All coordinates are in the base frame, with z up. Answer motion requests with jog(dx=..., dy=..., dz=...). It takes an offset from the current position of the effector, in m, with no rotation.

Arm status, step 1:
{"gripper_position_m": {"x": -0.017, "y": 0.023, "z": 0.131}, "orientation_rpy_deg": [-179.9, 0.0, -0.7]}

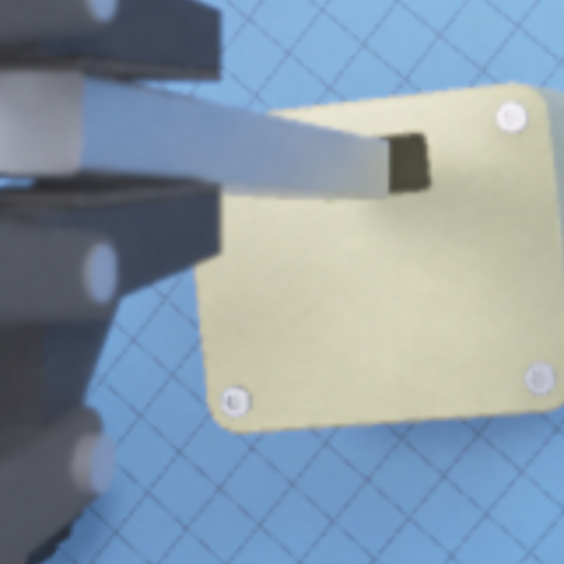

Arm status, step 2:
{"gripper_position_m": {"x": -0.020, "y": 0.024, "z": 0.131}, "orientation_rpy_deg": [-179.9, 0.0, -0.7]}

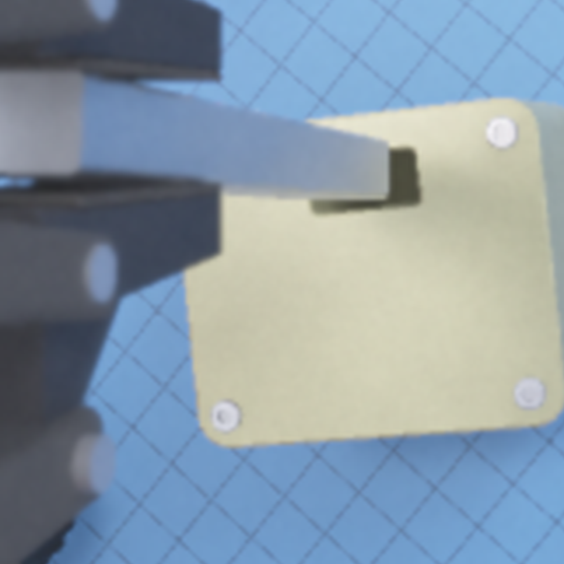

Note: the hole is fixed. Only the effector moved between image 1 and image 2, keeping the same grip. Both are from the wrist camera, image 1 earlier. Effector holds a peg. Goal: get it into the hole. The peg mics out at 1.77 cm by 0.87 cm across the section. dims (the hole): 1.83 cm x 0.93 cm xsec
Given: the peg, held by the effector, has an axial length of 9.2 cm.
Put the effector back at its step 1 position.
jog(dx=0.003, dy=-0.001, dz=0.000)

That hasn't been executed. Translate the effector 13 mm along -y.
jog(dx=0.000, dy=-0.013, dz=0.000)
